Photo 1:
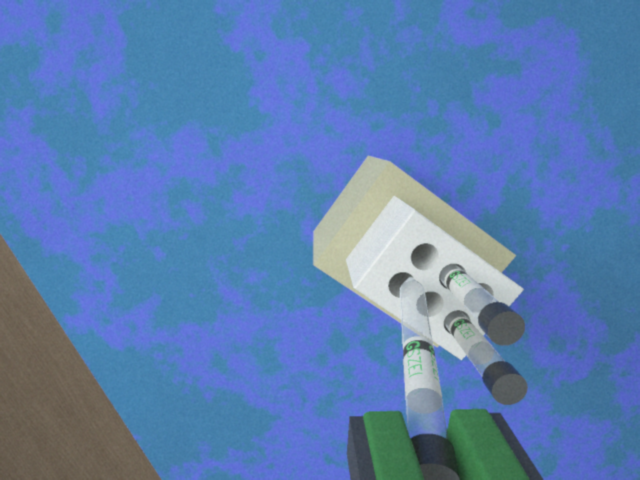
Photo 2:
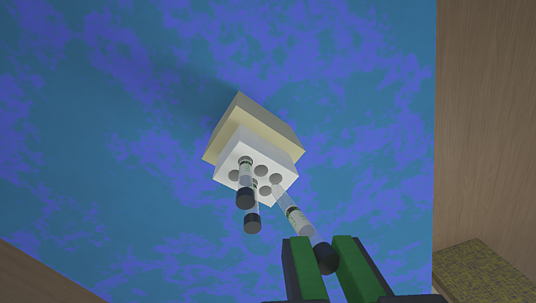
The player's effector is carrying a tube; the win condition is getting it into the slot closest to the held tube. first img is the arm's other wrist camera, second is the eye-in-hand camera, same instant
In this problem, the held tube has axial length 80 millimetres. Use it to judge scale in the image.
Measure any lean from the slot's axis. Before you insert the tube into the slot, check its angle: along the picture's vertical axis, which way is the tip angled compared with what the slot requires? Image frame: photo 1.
Up

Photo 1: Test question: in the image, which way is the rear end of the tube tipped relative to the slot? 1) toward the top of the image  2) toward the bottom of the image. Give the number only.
2

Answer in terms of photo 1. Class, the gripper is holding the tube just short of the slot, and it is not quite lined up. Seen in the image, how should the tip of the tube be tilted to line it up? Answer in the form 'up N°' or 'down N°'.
down 11.5°

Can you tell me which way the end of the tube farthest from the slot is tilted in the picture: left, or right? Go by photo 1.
Left

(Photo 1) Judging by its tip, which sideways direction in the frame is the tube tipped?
Right

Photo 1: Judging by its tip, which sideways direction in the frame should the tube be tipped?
Left

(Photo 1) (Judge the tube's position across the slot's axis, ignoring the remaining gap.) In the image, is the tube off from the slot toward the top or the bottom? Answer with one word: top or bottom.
top

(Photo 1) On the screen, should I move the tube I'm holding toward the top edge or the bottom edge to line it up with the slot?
bottom

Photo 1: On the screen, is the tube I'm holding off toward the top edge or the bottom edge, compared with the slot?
top

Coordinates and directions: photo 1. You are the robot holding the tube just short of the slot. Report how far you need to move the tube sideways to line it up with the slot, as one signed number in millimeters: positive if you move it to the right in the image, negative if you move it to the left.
-2.5 mm

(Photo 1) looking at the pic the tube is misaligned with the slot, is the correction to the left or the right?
to the left
